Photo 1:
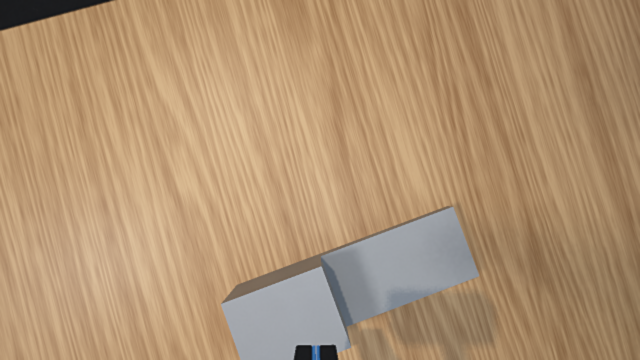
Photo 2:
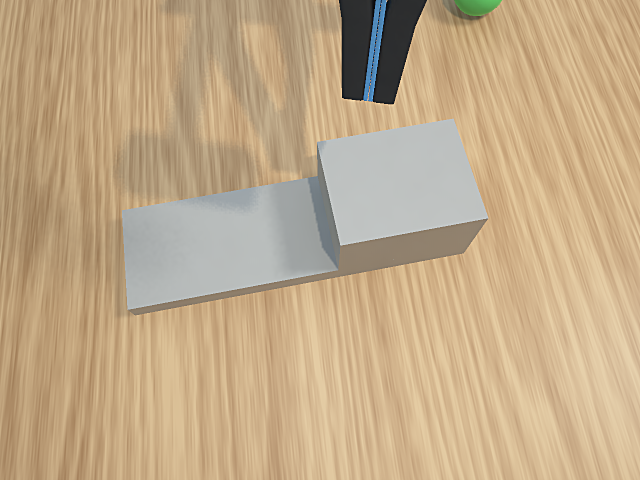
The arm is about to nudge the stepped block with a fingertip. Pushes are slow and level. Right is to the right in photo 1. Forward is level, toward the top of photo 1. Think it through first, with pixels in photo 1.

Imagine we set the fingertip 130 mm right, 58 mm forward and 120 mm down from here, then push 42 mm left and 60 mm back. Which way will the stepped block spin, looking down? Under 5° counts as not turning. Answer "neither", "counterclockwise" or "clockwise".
Center of mass: (321, 298)
Path: (492, 198) to (437, 281)
Looking along the push, its line passes 64 mm left of the center of mass.
Pushing on the left turns it clockwise.
Answer: clockwise
